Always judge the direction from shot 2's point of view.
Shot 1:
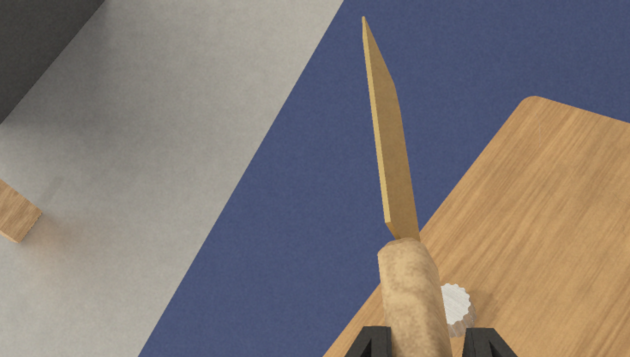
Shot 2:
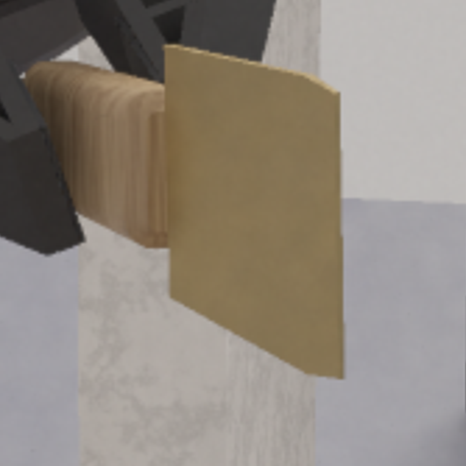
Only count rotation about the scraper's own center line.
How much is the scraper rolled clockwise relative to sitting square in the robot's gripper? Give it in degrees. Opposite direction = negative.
+19.3

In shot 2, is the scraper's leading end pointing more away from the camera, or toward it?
Toward
